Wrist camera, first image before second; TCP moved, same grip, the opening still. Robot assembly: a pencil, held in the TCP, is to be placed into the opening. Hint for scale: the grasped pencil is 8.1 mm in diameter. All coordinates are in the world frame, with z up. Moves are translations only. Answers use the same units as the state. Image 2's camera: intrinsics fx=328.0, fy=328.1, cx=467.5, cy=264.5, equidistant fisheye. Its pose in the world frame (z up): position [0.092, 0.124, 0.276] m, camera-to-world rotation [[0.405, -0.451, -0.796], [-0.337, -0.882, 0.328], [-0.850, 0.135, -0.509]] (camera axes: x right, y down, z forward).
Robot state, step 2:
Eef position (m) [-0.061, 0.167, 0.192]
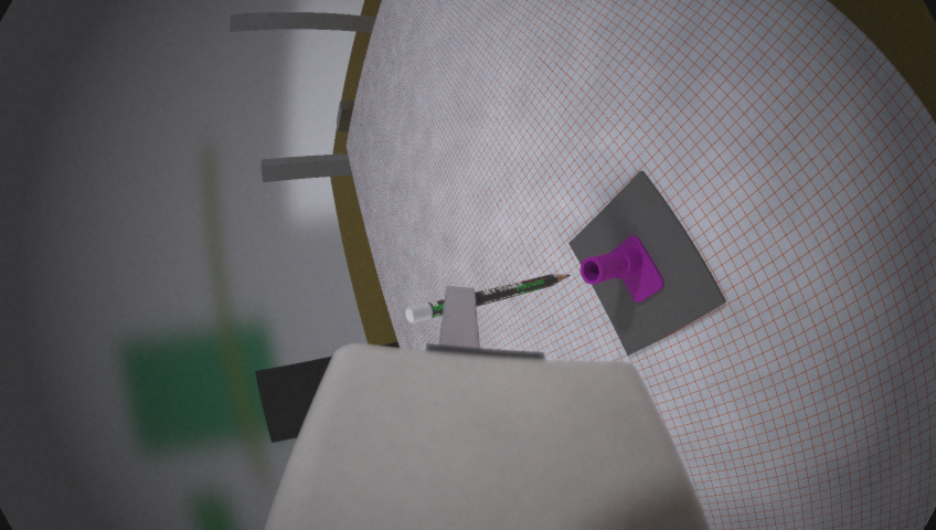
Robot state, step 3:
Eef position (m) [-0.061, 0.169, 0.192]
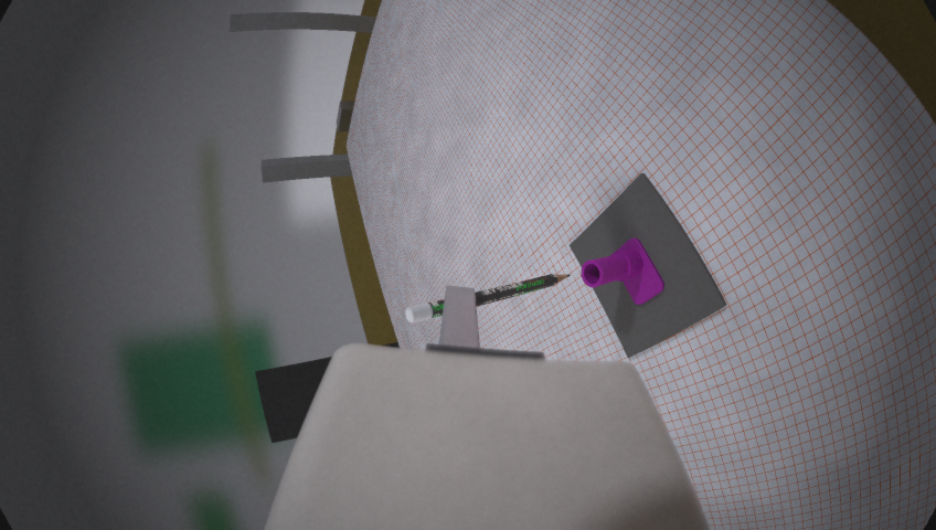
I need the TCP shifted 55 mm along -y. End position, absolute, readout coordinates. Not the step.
[-0.061, 0.114, 0.192]
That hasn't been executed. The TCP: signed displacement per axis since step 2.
[0.000, 0.002, 0.000]
